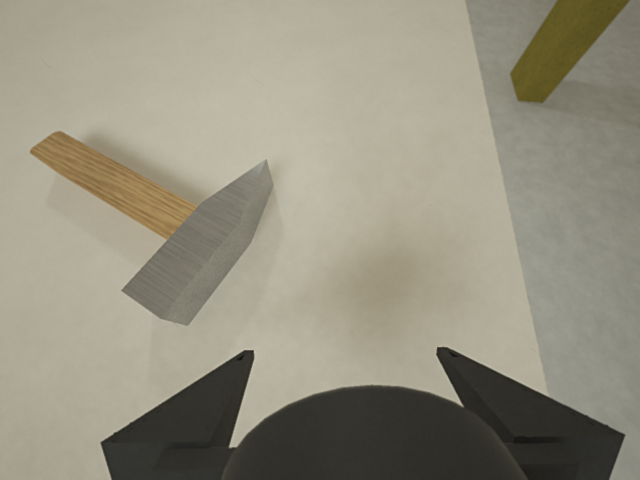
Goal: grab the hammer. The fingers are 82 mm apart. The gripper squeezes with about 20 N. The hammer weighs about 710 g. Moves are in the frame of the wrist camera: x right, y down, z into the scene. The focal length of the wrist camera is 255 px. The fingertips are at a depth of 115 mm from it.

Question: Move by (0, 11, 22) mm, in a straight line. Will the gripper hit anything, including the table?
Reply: No.

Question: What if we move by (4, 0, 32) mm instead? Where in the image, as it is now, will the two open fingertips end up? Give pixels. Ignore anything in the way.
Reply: (275, 328) and (417, 326)

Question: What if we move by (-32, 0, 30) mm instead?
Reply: (211, 330) and (355, 327)
